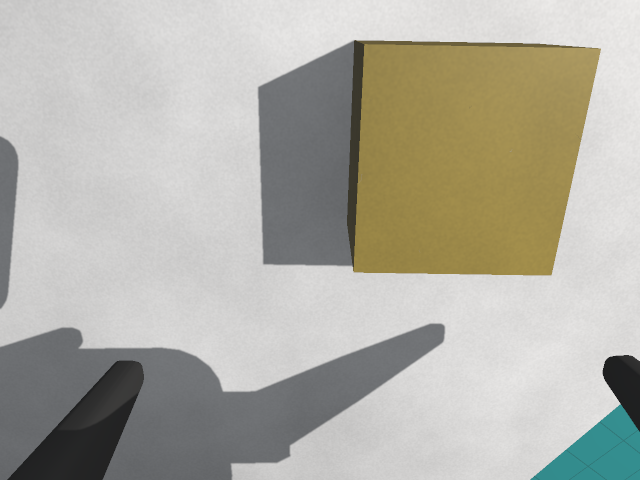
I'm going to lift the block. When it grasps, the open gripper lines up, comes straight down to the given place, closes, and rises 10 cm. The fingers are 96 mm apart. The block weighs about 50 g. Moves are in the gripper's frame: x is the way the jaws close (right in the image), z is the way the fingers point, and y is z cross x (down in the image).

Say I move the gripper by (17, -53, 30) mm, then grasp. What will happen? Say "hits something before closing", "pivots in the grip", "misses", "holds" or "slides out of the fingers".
holds
